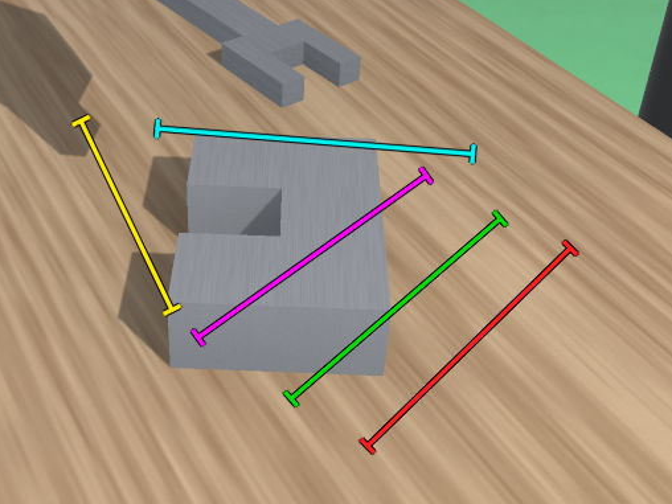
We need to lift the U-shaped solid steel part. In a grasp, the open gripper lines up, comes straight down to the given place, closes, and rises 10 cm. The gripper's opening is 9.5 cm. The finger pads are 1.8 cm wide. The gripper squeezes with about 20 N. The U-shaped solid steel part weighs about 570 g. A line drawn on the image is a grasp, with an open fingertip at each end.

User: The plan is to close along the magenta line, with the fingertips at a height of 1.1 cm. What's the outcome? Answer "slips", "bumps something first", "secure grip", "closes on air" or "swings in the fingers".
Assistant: bumps something first
